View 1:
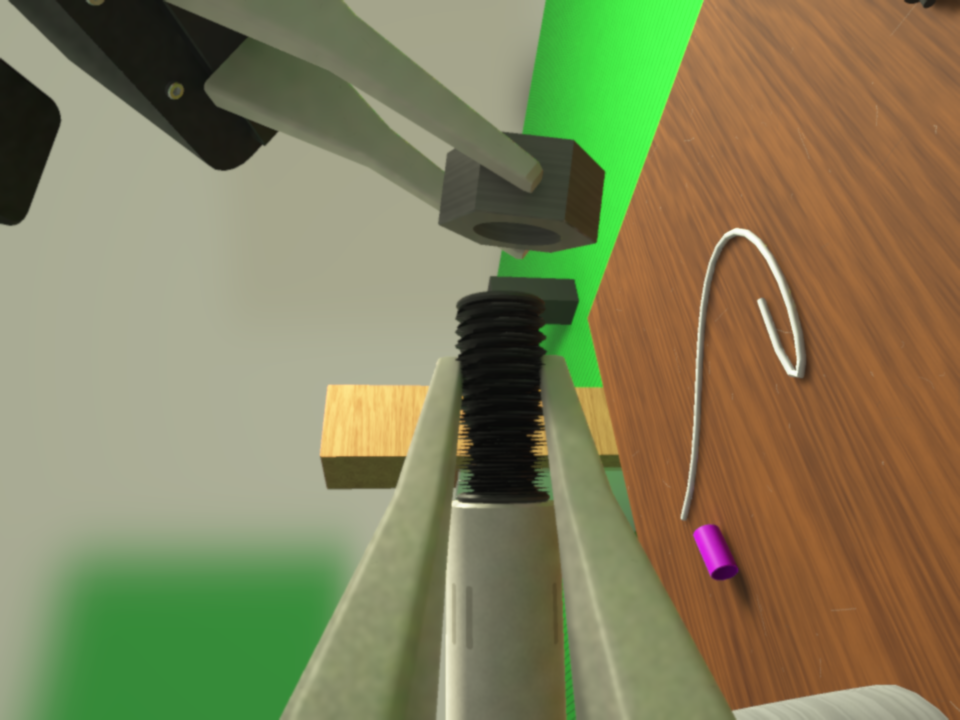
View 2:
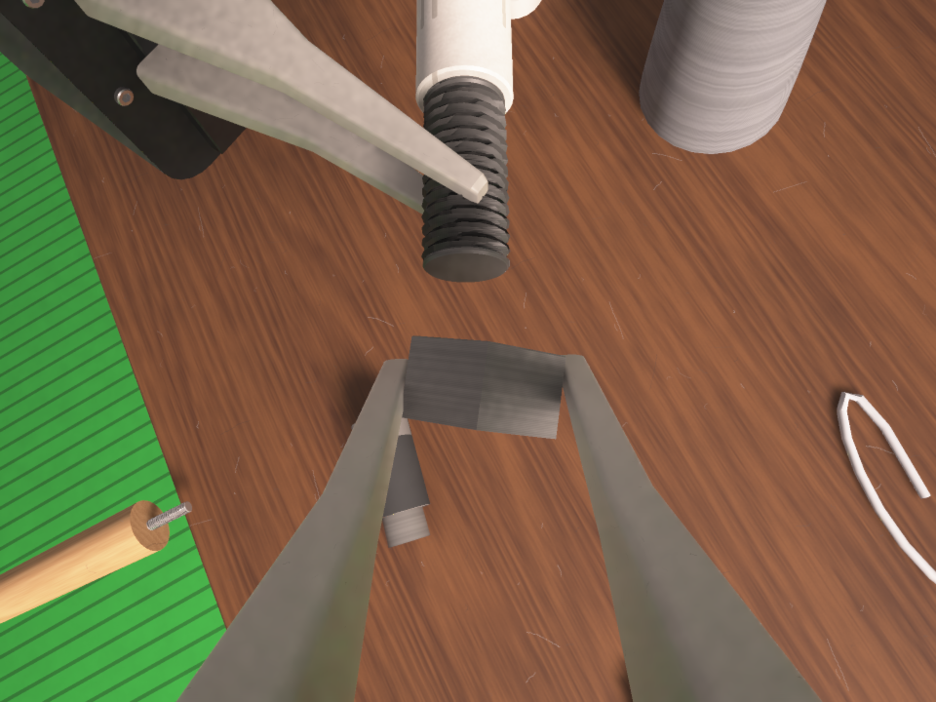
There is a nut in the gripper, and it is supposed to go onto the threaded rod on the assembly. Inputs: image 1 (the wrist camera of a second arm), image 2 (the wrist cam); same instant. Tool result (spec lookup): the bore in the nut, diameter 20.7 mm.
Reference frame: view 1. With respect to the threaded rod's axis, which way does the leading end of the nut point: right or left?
left

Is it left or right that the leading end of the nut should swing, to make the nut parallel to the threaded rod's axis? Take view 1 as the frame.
right

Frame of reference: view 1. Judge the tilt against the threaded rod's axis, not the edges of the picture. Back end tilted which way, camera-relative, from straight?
Toward the camera.

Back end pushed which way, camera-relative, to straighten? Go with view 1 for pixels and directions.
Away from the camera.

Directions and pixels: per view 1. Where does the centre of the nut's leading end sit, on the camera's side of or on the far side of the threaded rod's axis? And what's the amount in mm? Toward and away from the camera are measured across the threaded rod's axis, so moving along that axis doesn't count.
4.9 mm to the far side

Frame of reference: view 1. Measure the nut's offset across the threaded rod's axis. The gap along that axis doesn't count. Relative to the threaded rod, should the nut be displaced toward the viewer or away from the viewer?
Toward the viewer
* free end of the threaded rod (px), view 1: (500, 302)
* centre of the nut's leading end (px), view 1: (517, 234)
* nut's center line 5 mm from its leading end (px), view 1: (519, 213)
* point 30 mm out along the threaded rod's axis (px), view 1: (498, 174)
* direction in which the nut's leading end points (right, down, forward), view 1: [-0.12, 0.99, -0.03]
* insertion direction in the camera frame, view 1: [0.01, 0.98, -0.18]
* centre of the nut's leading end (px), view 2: (488, 349)
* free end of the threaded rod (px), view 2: (466, 268)
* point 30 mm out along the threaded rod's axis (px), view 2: (467, 403)
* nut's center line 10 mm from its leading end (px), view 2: (482, 394)
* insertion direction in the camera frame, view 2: [-0.01, -0.97, 0.23]
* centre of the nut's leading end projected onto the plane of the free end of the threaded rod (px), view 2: (487, 274)
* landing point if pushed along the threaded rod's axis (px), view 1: (518, 307)

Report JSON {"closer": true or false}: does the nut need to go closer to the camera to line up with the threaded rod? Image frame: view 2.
{"closer": true}
